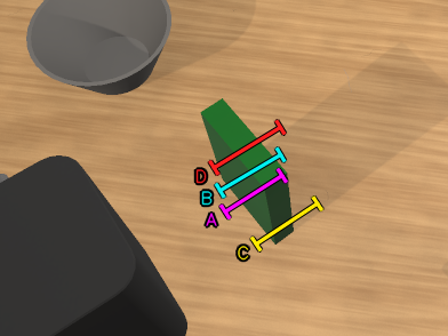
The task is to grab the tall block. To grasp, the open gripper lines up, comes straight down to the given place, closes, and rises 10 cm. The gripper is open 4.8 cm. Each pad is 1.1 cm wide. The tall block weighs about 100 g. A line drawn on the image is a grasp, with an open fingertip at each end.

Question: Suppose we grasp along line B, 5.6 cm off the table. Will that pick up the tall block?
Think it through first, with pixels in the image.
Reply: Open fingertips: [220, 190] and [280, 154]
Way in: clear.
The fingers overlap it by 4.1 cm from their tips.
Width at the pads: 1.7 cm
Once gripped, the pads press on it head-on.
Weight: about 100 g
Center of mass: [250, 176], 0.1 cm horizontally from the middle of where it's gripped
The pads can hold that.
Answer: Yes.
